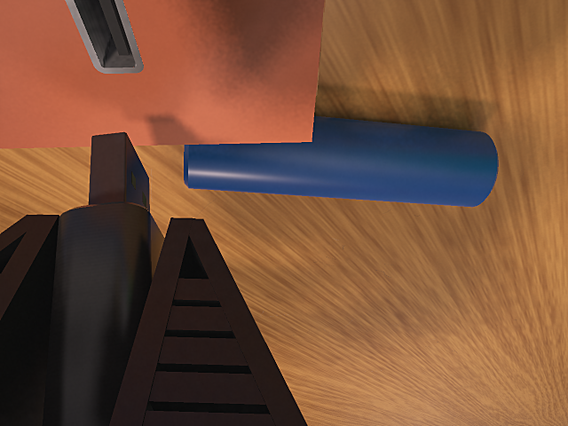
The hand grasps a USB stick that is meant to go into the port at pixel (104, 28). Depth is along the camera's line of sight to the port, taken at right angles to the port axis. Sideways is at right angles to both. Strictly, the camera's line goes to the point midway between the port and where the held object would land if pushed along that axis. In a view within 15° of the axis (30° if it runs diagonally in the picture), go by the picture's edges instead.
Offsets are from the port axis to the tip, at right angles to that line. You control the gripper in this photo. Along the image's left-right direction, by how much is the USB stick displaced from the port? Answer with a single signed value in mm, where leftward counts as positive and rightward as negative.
-6 mm
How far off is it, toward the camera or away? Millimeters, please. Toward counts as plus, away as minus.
-13 mm
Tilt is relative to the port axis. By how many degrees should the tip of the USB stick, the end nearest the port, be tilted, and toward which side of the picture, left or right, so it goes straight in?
8.5° to the right
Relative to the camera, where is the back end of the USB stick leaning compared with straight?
Away from the camera
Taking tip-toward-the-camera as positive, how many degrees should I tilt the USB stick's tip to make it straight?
-2.3 degrees
